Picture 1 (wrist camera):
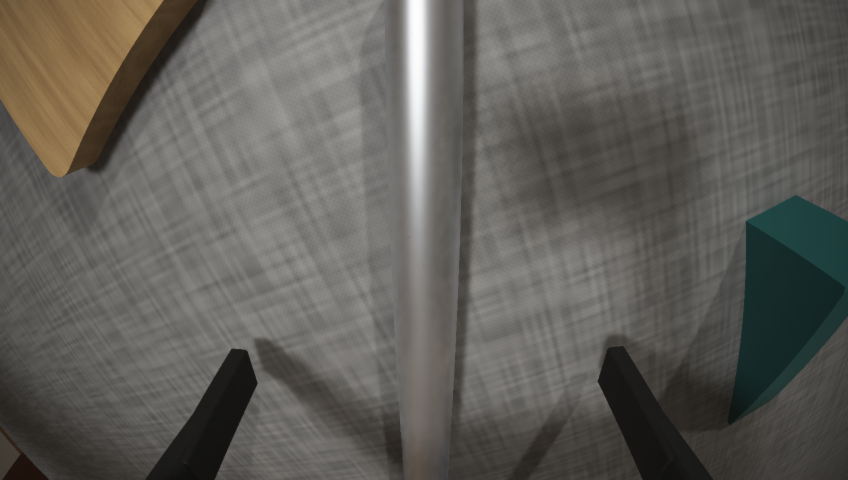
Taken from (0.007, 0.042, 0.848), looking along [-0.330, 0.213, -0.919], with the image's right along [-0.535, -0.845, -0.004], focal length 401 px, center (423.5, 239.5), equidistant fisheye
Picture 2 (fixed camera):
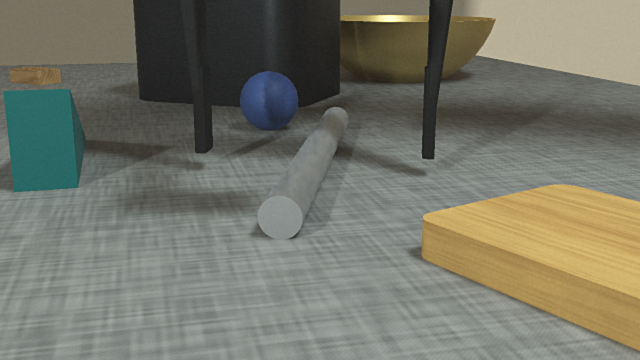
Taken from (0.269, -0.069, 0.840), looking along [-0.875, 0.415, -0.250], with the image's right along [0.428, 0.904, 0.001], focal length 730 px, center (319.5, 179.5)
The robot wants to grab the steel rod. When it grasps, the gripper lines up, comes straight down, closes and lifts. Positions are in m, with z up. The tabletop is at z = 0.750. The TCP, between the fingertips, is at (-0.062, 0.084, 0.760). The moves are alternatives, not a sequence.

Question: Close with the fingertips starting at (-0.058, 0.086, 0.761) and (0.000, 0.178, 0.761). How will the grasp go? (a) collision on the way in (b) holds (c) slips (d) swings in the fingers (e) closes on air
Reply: a

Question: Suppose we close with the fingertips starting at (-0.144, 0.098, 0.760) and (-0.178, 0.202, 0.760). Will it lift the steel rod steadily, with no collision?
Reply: No.

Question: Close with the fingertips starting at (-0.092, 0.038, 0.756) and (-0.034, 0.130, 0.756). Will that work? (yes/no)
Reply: yes

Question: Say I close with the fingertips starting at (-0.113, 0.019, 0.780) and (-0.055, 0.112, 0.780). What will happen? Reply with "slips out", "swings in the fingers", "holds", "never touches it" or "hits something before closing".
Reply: never touches it

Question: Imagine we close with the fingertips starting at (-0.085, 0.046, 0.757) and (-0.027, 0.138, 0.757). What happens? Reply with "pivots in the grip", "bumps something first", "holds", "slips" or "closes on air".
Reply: holds

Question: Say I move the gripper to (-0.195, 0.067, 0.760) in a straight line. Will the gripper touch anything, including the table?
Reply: Yes
